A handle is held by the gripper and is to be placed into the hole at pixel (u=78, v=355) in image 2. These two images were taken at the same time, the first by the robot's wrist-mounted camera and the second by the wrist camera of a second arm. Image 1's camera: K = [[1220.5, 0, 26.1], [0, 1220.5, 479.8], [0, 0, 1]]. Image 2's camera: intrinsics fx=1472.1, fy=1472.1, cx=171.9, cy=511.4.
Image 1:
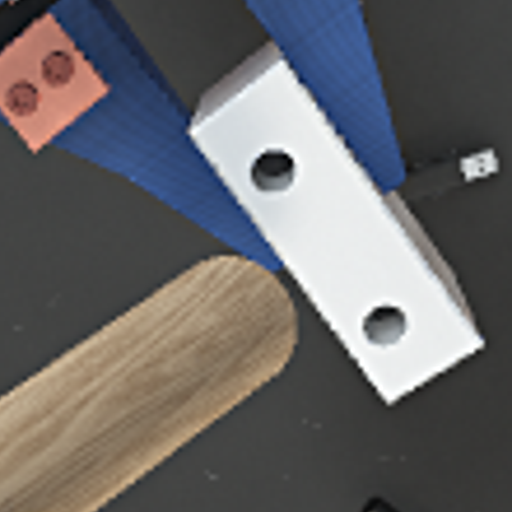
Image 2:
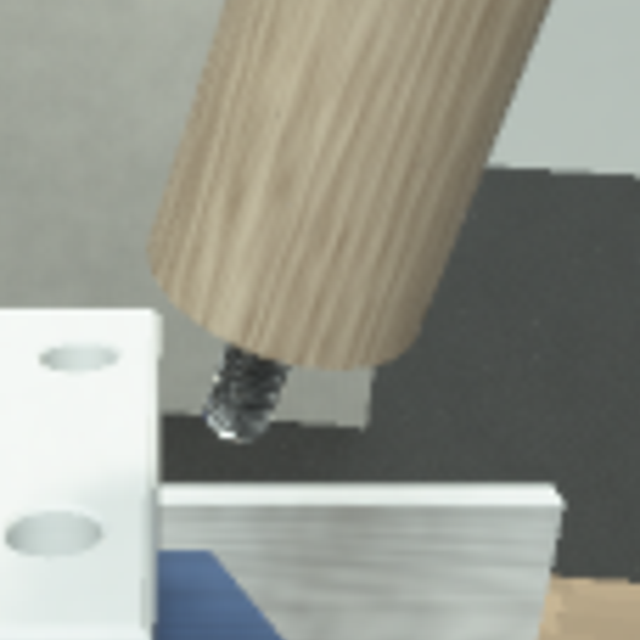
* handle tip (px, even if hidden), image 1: [261, 301]
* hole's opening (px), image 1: [385, 326]
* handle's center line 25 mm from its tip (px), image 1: [208, 339]
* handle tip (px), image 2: [234, 420]
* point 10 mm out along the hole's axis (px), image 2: [75, 256]
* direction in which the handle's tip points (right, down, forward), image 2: [-0.25, 0.72, 0.65]
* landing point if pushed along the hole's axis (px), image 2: [234, 431]
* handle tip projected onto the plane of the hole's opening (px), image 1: [262, 299]
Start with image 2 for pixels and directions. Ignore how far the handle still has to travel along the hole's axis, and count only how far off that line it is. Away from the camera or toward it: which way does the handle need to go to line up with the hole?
away
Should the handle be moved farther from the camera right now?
Yes
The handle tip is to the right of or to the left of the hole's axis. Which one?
right
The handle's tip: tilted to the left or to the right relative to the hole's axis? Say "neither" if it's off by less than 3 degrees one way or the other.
left
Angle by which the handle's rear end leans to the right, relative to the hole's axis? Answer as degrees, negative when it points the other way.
14
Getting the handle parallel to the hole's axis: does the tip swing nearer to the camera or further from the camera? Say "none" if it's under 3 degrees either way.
nearer
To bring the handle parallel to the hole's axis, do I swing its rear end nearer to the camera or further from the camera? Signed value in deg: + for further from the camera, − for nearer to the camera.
13
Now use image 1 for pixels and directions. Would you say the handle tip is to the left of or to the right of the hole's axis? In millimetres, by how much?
21.0 mm left
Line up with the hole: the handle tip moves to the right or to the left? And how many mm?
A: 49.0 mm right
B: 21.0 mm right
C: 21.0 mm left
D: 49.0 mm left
B
